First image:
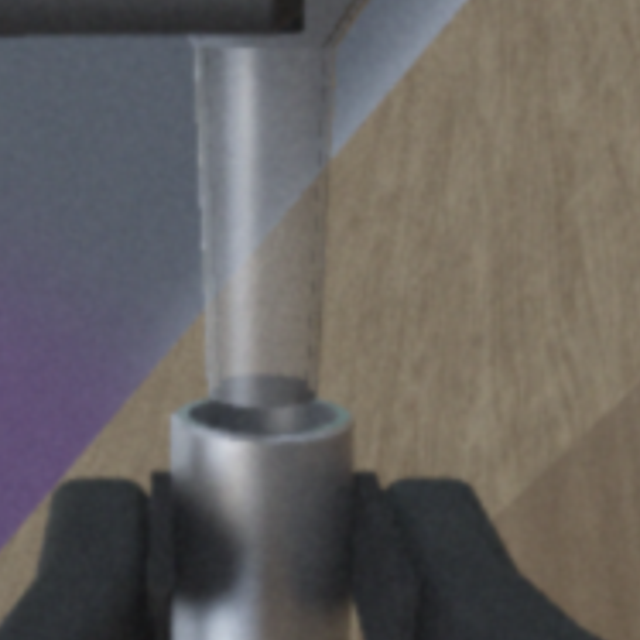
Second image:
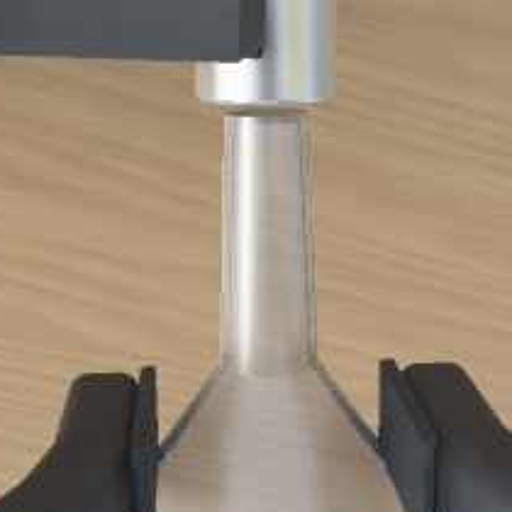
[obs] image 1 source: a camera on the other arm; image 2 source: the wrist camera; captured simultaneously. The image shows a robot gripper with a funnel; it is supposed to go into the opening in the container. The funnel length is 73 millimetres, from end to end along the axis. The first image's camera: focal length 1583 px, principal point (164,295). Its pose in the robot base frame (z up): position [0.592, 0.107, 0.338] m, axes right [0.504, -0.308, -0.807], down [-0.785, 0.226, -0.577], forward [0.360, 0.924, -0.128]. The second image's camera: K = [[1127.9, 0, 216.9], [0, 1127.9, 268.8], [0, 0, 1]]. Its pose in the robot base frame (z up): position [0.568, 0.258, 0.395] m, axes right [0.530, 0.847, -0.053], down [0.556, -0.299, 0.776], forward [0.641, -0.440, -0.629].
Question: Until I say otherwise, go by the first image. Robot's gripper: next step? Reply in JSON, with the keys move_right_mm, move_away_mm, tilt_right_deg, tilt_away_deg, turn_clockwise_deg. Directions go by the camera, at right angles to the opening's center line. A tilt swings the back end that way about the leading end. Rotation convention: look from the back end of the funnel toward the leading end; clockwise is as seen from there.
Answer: {"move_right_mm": 0.0, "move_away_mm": 0.0, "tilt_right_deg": 0, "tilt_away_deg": 0, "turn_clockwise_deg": 0}
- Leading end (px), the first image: (263,394)
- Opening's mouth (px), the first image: (262,413)
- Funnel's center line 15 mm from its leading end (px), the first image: (264,196)
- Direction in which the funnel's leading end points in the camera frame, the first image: [0.00, 0.99, 0.17]
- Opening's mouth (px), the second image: (266,97)
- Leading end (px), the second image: (266,112)
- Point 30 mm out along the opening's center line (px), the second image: (269,383)
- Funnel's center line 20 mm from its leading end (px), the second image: (268,306)
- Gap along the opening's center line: 1.5 mm
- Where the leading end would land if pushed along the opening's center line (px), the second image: (266,97)
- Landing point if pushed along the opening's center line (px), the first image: (262,413)
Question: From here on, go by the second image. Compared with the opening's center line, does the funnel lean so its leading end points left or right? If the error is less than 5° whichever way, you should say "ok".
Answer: ok
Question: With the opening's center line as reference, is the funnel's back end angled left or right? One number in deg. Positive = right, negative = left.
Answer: 0
